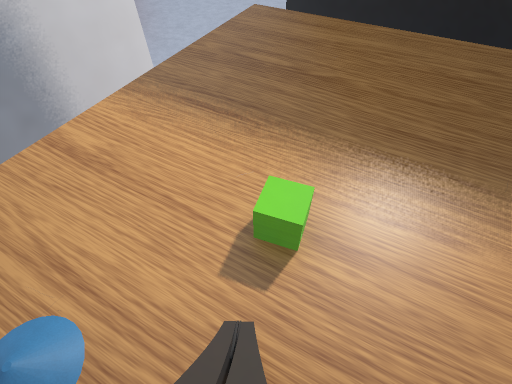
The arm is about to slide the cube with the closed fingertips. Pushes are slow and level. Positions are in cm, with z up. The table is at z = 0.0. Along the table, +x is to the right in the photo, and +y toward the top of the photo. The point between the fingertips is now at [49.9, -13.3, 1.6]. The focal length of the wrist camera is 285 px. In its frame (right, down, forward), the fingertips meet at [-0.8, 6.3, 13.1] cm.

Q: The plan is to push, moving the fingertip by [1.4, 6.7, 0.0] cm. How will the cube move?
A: It slides, and turns clockwise by about 20° (seen from above).

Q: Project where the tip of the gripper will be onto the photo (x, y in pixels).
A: [265, 210]

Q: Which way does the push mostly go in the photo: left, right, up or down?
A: up

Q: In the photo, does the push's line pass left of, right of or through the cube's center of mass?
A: Left of it
